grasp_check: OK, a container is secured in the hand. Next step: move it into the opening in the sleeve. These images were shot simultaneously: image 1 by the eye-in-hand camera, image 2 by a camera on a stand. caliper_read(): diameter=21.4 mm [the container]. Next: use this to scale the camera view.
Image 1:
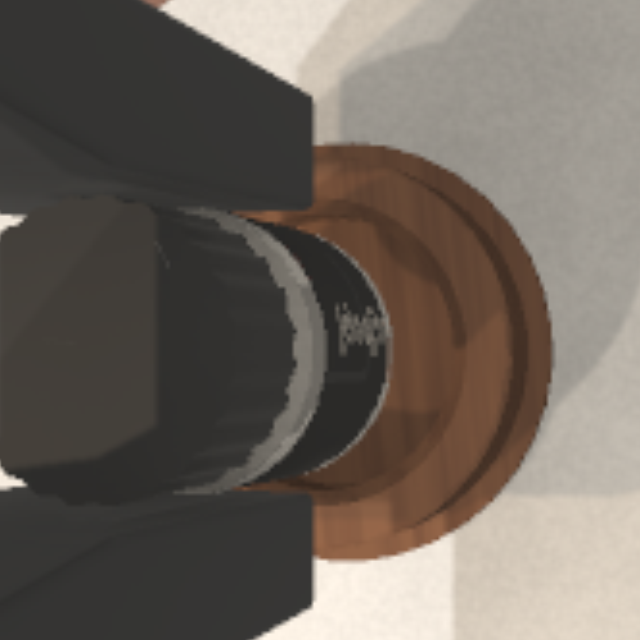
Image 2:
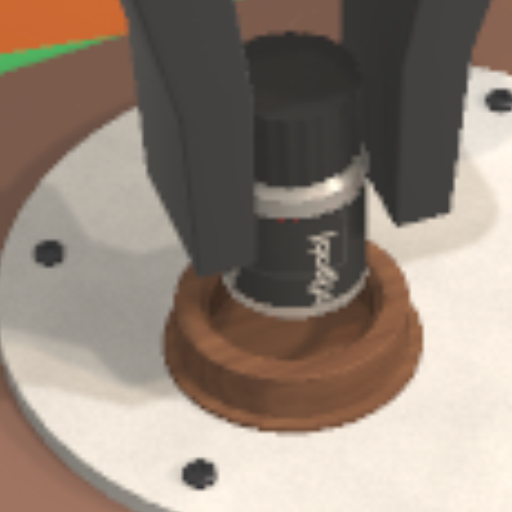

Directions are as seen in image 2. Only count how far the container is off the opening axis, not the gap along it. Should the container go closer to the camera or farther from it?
Farther
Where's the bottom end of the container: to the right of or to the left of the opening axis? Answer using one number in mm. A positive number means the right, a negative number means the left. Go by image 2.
0.6
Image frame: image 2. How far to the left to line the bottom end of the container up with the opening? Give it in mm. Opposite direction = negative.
0.6
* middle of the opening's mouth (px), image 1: (313, 352)
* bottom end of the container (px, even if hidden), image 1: (278, 352)
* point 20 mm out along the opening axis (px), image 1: (235, 352)
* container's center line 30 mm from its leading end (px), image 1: (139, 351)
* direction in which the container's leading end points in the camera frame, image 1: [0.35, 0.00, 0.94]
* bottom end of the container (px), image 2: (294, 278)
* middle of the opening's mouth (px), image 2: (291, 296)
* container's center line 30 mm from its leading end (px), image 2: (290, 120)
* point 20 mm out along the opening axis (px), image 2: (289, 194)
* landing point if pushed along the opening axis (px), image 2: (295, 303)
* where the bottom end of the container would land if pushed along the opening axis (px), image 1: (296, 352)
